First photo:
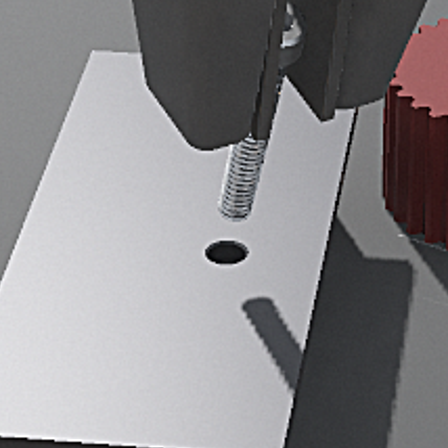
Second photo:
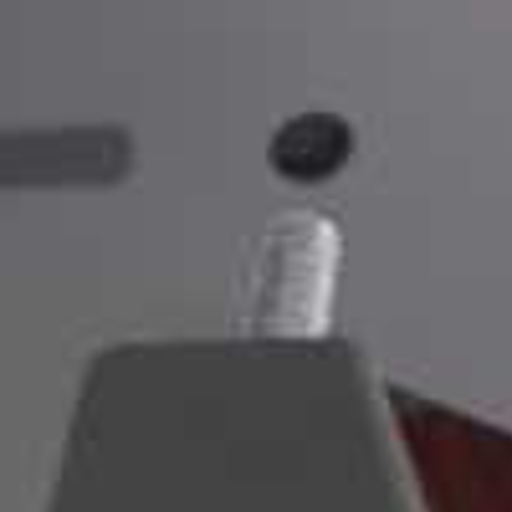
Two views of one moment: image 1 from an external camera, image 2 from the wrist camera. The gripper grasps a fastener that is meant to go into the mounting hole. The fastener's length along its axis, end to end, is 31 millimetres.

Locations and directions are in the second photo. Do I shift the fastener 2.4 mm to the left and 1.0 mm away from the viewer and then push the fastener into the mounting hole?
No. That move goes the wrong way. Tilt the fastener's rear end 20 deg to the right and 8 deg away from the viewer, pivoting on its leading end. Move the fastener 2.4 mm to the right and 1.0 mm away from the viewer. Then guide it straight in.
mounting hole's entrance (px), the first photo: (226,252)
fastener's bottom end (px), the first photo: (234,209)
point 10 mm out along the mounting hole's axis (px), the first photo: (224,178)
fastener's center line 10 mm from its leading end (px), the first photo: (247,152)
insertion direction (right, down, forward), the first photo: [-0.01, 0.72, 0.70]
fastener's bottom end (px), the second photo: (300,241)
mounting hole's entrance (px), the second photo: (309,151)
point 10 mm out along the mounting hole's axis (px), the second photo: (363,264)
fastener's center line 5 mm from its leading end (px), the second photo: (290,302)
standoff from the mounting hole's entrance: 7.4 mm
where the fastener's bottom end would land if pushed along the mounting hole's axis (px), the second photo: (262,157)
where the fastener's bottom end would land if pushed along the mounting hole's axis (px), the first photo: (236,264)
